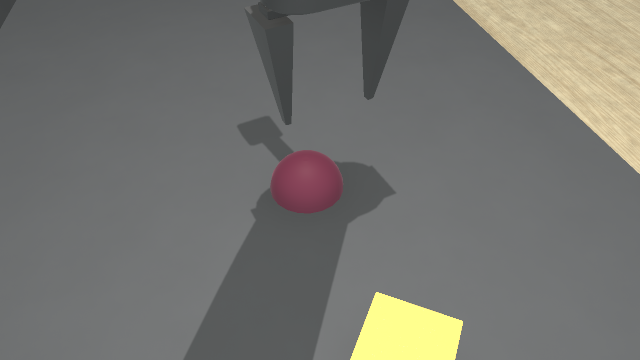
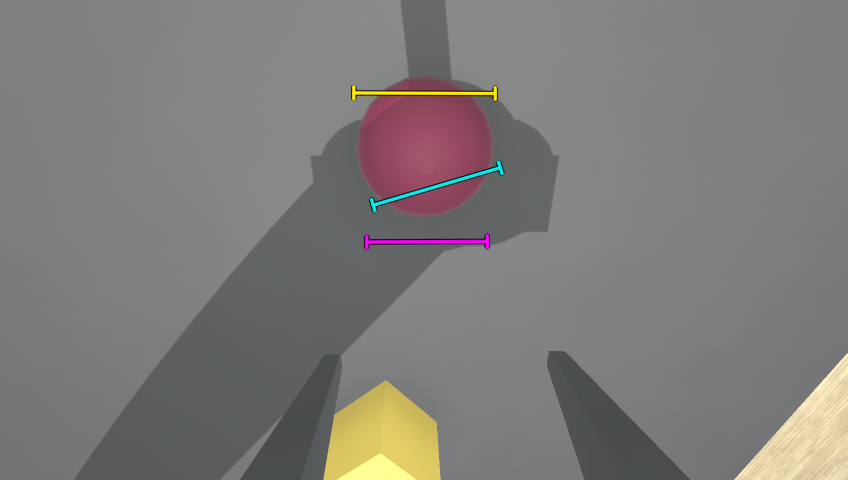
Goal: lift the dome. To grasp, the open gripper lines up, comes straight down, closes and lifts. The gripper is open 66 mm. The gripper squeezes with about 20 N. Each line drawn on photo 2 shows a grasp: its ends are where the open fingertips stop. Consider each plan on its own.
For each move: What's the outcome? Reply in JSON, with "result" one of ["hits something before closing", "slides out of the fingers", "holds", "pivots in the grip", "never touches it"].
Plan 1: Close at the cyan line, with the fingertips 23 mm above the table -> {"result": "slides out of the fingers"}
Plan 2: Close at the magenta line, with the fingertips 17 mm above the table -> {"result": "never touches it"}
